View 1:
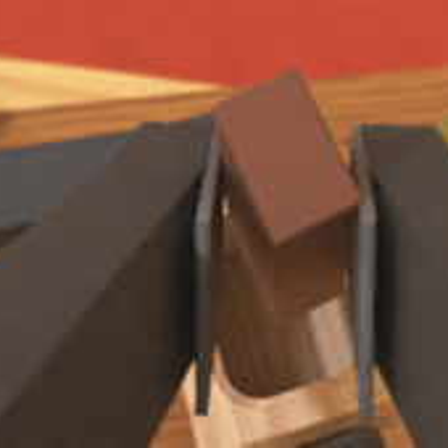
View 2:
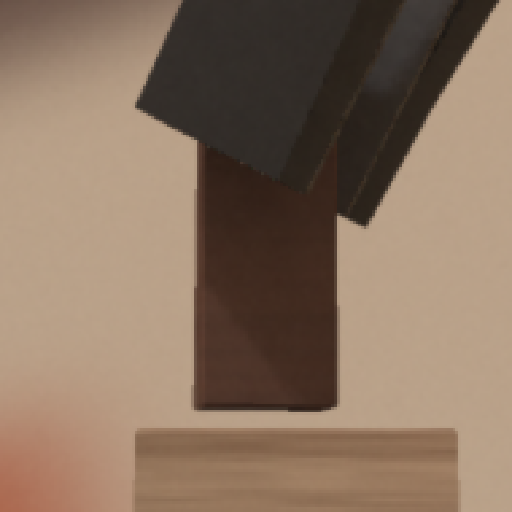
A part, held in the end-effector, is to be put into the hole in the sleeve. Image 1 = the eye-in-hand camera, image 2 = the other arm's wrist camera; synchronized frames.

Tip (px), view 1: (285, 256)
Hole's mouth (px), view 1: (275, 292)
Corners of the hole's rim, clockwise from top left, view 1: (183, 224), (314, 183), (370, 363), (234, 409)
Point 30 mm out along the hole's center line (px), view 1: (274, 248)
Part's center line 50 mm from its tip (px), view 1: (286, 163)
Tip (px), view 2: (264, 409)
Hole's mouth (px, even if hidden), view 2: (296, 433)
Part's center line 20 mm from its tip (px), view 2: (265, 220)
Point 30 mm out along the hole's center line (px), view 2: (296, 148)
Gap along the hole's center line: 2.5 mm
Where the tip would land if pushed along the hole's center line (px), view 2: (264, 433)
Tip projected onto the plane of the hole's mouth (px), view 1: (285, 259)
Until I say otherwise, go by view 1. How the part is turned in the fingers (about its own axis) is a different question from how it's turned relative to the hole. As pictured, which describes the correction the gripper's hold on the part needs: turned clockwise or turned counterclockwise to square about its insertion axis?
It needs to be turned clockwise.
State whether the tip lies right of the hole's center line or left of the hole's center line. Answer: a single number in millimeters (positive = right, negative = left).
+1.1
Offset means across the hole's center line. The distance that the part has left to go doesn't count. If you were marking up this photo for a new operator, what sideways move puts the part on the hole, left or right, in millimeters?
Left, 1.1 mm
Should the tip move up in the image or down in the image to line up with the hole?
Down
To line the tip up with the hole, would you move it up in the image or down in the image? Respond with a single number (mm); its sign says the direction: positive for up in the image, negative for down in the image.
-3.9
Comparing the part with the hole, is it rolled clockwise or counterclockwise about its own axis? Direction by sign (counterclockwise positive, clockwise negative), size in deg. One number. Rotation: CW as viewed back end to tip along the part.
+9.0
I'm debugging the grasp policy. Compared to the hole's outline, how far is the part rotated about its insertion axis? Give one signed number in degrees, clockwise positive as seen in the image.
-9.0°
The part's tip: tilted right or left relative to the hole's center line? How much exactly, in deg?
0.0 degrees
